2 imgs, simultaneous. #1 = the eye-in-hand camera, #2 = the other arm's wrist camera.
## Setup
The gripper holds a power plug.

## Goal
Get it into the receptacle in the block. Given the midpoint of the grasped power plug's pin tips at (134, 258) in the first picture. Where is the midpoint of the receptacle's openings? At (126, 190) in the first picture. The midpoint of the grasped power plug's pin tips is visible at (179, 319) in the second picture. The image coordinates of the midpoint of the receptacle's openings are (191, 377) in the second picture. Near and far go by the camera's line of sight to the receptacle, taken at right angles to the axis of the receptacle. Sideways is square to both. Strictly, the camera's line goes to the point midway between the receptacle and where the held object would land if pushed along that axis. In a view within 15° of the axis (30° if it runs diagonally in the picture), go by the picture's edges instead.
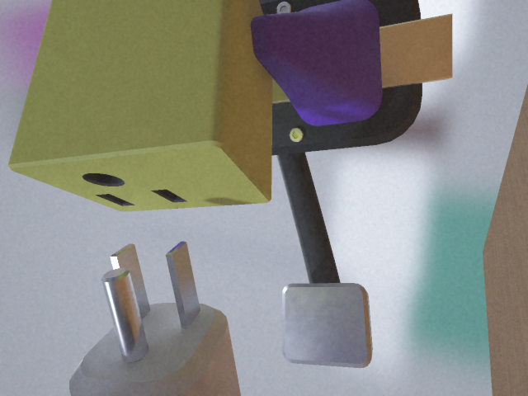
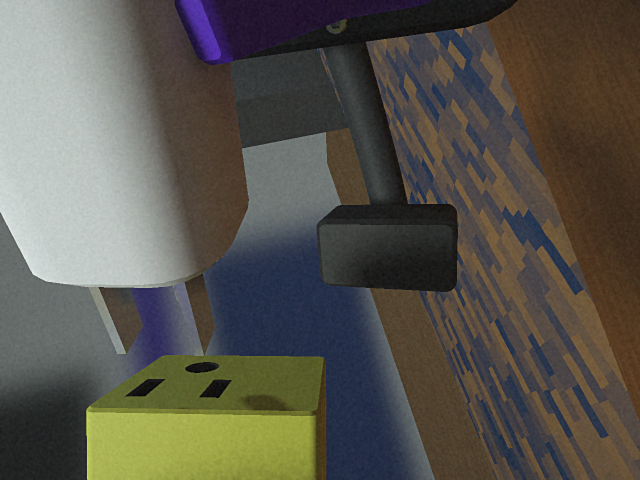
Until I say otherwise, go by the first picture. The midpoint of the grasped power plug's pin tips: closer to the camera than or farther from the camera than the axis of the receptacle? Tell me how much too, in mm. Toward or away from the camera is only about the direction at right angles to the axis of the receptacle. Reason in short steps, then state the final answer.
The first picture: tip at (134, 258), receptacle at (126, 190)
The second picture: tip at (179, 319), receptacle at (191, 377)
Let g be the gap along the axis, d the offset away from the first picture's camera, and s the offset to the right in the first picture
s ≈ 3.1 mm
In the first picture it looks 12.8 mm out along the axis: 0.96 g + 0.29 d - 0.01 s = 12.8
In the second picture it looks -2.1 mm across the axis (right is positive): -0.86 d + 0.52 s = -2.1
Solving: g = 12.1 mm, d = 4.3 mm
=> 4.3 mm farther
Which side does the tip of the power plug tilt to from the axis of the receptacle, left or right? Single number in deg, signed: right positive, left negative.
-19
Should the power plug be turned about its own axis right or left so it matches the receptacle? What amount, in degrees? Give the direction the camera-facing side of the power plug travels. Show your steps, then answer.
Across its tip, its midline runs from (103, 259) to (167, 257)
Matched to the receptacle, that would run from (103, 259) to (166, 257)
So it's rolled about 1° right
=> 1° left
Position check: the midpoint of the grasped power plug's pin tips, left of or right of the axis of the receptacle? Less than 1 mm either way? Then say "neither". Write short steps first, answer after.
Tip at (134, 258), receptacle at (126, 190)
Gap along the axis ≈ 12.1 mm
Pushed straight in, it lands at (142, 198)
Its miss has a component of 16.9 px right
Scale that way ≈ 5.44 px/mm
Offset = 16.9 / 5.44 = 3.1 mm
=> right
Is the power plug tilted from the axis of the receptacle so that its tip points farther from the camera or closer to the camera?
closer
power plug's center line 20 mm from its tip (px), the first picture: (155, 346)
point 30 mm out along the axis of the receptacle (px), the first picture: (100, 365)
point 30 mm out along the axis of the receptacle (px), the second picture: (190, 220)
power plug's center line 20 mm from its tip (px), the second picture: (150, 222)
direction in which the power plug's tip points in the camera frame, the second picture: [0.03, 0.84, 0.54]
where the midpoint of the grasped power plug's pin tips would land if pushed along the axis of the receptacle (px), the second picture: (179, 387)
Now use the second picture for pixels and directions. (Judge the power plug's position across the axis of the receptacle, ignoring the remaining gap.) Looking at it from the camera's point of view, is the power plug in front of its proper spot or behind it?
front
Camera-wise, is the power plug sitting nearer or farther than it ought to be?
nearer
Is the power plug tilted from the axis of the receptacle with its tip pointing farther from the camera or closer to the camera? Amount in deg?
30° farther
